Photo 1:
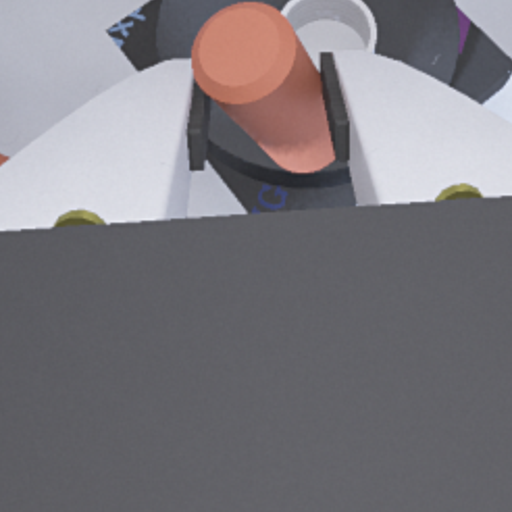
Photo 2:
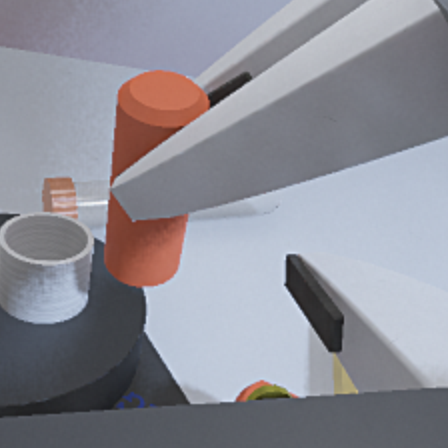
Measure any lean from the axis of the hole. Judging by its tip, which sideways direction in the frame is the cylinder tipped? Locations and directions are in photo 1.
Right
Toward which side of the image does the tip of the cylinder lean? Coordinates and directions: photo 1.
Right
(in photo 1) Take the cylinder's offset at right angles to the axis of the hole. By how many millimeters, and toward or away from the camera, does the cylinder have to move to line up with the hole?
23.3 mm away from the camera.
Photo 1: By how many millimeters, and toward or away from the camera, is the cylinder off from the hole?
23.3 mm toward the camera.
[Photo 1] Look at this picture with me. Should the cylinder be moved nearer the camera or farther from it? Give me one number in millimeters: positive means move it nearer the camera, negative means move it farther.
-23.3 mm
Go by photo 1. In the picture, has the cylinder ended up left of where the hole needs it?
Yes
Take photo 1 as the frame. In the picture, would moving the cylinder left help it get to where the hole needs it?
No
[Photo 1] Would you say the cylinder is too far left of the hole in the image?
Yes
